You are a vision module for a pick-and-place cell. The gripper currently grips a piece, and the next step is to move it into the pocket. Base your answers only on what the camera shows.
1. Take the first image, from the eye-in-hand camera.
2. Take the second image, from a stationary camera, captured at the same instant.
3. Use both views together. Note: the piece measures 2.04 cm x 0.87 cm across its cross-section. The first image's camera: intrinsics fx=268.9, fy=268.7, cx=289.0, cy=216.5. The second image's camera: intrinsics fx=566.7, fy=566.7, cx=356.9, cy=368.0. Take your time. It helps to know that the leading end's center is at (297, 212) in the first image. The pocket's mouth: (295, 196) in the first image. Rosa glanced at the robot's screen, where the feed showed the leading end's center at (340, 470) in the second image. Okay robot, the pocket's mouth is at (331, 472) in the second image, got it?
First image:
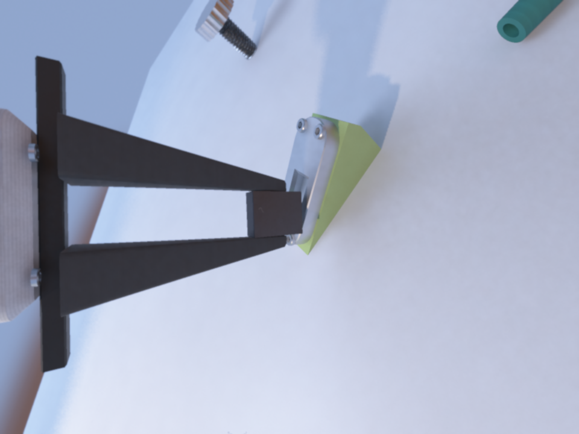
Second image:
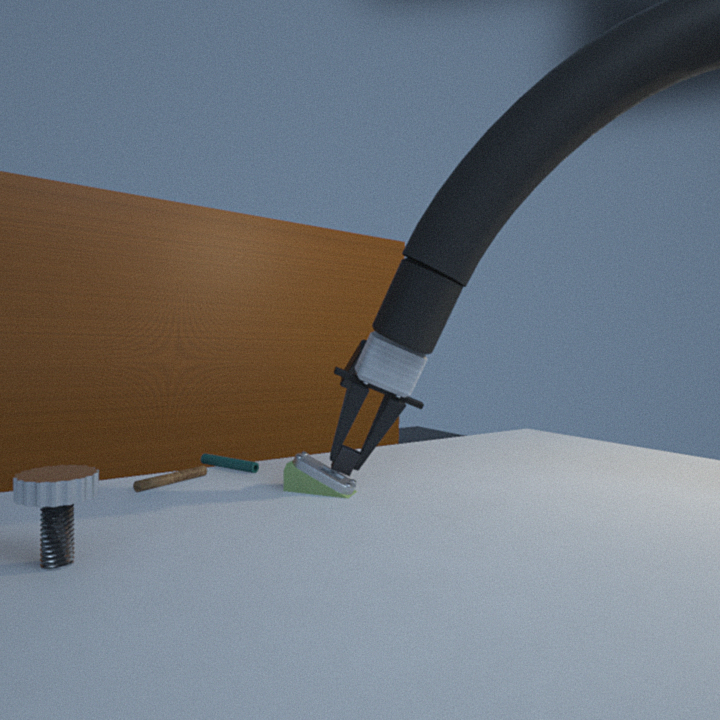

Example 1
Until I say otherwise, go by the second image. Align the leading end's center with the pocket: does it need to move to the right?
no
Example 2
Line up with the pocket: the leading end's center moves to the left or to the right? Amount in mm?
left, 6.9 mm
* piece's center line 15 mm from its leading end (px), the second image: (346, 458)
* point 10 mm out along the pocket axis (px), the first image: (278, 195)
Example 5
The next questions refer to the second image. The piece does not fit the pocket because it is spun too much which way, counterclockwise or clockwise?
counterclockwise
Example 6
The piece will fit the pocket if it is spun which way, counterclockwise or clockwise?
clockwise
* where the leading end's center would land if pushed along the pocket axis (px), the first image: (302, 212)
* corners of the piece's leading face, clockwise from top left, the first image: (292, 192), (301, 191), (303, 233), (294, 232)
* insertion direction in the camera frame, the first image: [0.84, -0.01, 0.55]
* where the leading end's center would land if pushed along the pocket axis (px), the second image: (338, 473)
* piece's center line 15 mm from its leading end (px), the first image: (270, 213)
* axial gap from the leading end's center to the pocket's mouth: 2.8 mm
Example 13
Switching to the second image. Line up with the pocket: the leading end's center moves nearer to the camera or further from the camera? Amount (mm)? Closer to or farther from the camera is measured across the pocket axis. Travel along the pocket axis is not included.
nearer, 7.9 mm
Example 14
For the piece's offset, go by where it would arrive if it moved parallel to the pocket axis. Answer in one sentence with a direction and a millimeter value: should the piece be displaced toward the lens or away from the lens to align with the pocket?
It should be displaced 7.9 mm toward the lens.
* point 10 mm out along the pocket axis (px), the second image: (335, 463)
